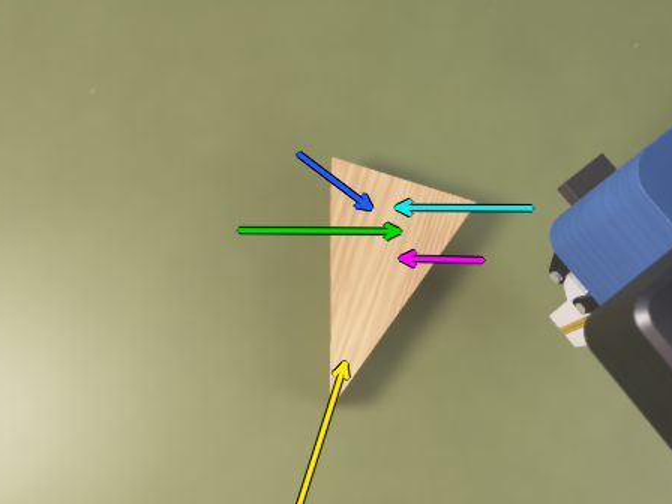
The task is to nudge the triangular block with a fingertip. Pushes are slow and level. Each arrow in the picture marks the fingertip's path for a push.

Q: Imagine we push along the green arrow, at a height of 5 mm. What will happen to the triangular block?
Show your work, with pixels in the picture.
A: The push goes from (240, 230) to (398, 231).
In the picture, it goes mostly right.
The center of mass is at (378, 258).
The push's line passes above the center of mass.
Pushing right, above the center of mass, turns it clockwise.
Answer: It slides, and turns clockwise by about 45° (seen from above).
